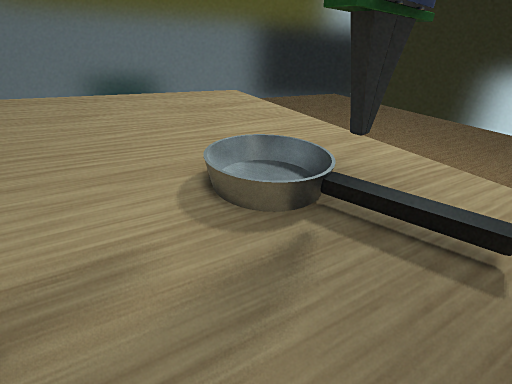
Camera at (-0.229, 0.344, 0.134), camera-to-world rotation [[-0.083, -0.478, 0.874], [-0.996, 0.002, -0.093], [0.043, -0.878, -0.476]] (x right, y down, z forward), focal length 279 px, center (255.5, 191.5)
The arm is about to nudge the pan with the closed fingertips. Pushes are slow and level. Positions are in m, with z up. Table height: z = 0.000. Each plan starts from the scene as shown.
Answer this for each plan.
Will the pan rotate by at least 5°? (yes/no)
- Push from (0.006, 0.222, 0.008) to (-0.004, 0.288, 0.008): yes
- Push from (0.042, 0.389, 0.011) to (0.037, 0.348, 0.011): no
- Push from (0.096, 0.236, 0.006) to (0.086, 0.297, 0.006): yes
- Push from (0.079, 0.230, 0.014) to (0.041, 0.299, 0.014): yes
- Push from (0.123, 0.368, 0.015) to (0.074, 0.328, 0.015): no
